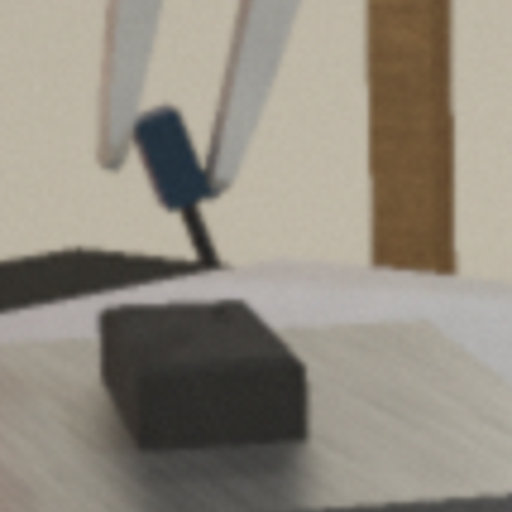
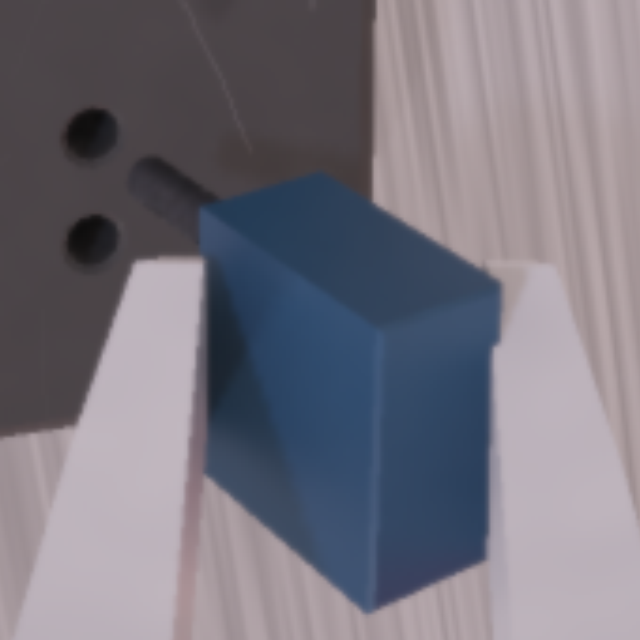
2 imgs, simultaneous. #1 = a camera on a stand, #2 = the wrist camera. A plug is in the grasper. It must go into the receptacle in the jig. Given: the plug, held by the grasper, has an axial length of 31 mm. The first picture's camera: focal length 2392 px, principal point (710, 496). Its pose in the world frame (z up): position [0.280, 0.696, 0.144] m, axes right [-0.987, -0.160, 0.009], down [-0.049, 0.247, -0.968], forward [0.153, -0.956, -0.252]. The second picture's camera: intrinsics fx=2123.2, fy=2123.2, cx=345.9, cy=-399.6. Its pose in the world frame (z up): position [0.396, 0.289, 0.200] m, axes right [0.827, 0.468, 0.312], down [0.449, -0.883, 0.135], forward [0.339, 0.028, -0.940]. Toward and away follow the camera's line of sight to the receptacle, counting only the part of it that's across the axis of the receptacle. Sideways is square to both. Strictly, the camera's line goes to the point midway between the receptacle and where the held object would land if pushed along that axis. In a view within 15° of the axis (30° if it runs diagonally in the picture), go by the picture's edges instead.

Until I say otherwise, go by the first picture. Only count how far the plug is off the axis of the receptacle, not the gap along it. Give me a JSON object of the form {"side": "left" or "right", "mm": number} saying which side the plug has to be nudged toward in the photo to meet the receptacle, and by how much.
{"side": "right", "mm": 1}
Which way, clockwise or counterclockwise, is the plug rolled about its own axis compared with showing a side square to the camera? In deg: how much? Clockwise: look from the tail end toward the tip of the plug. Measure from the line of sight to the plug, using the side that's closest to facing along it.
Hard to tell from this view: probably between 12° clockwise and 27° counterclockwise. A closer look or another angle would help.
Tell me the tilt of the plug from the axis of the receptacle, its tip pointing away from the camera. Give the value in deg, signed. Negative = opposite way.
1
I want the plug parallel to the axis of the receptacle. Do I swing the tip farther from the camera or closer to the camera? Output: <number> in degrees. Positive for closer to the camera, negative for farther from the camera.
1
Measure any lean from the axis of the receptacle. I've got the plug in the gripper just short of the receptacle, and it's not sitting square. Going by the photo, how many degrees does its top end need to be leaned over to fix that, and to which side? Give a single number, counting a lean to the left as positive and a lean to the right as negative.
-19°
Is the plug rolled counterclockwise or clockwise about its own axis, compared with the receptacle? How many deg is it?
0°
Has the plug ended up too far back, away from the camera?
No
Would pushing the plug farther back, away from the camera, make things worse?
No
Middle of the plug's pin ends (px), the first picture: (210, 263)
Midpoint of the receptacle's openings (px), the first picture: (218, 315)
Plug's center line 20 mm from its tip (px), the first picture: (172, 167)
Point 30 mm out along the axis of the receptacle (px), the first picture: (212, 163)
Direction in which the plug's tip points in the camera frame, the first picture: [0.30, 0.90, 0.31]
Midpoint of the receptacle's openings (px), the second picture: (94, 189)
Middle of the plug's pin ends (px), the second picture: (146, 234)
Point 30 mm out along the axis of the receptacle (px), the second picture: (197, 394)
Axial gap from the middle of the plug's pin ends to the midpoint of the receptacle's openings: 11 mm
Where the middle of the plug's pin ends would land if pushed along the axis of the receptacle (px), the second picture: (113, 173)
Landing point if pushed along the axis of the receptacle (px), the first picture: (212, 316)
